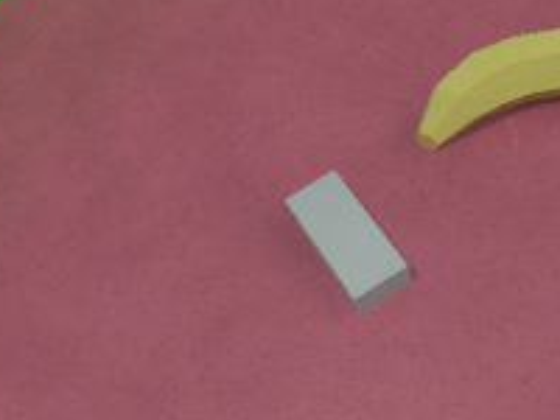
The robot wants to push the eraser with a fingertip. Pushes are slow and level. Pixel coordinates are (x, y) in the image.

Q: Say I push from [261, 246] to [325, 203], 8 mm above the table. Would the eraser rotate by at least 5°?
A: Yes

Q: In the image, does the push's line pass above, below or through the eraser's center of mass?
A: Above it

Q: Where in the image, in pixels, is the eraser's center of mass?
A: [346, 239]
